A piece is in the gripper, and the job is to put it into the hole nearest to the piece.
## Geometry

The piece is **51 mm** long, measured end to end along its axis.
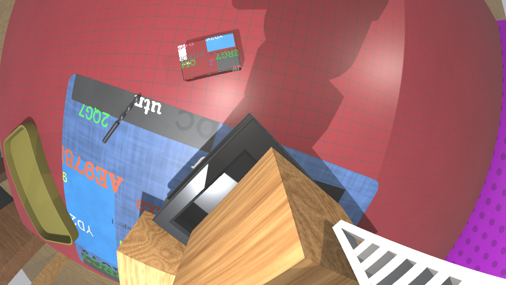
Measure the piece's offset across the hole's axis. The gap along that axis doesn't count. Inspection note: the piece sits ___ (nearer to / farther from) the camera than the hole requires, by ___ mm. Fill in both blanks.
Nearer to, 14 mm
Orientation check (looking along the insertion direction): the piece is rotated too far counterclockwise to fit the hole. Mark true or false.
True
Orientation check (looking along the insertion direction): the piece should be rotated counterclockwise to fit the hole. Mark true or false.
False
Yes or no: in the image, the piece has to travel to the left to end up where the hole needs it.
Yes
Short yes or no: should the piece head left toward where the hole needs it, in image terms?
Yes
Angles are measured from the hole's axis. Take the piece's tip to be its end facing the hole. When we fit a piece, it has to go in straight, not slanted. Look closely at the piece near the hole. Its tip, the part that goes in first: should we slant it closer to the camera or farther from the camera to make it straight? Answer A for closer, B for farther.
B
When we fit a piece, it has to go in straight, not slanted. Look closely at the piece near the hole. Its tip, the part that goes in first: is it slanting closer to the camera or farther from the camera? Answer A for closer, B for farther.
A
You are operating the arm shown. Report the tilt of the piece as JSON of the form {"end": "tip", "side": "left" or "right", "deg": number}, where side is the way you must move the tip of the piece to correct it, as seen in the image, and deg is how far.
{"end": "tip", "side": "left", "deg": 4}
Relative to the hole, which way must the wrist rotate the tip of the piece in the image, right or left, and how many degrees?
Left, 4 degrees
